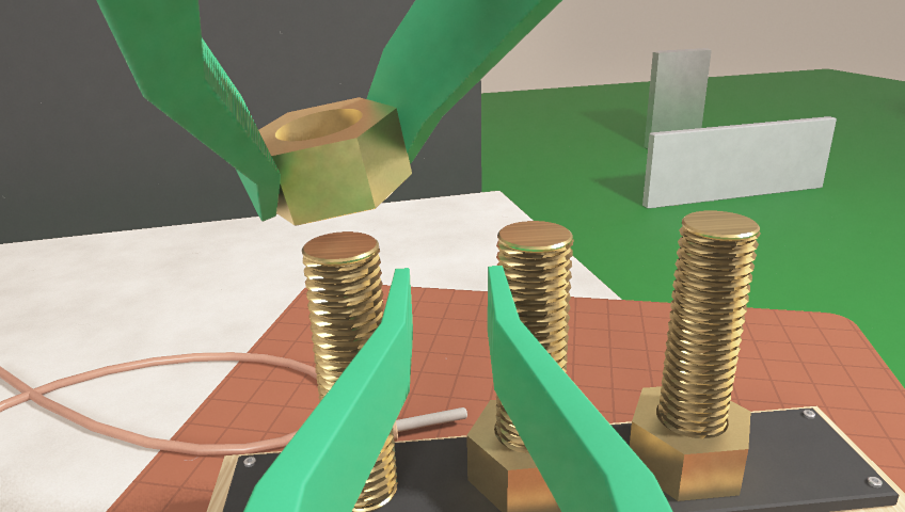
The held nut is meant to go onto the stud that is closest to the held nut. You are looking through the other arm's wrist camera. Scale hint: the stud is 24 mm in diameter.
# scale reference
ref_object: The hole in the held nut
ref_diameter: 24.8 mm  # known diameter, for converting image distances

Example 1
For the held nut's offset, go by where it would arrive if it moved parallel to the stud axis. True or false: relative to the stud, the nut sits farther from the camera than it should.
True

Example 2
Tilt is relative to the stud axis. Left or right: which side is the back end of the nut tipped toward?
Left

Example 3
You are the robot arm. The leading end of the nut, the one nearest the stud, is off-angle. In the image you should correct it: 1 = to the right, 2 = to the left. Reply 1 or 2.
2

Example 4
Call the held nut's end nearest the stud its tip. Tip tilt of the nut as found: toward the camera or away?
As found, the tip is tilted 5° away from the camera.

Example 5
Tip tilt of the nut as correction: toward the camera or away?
As correction, the tip should be tilted 5° toward the camera.

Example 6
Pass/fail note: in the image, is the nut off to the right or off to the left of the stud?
Off to the right

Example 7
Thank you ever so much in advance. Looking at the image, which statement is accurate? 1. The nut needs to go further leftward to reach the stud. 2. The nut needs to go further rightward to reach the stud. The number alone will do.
1
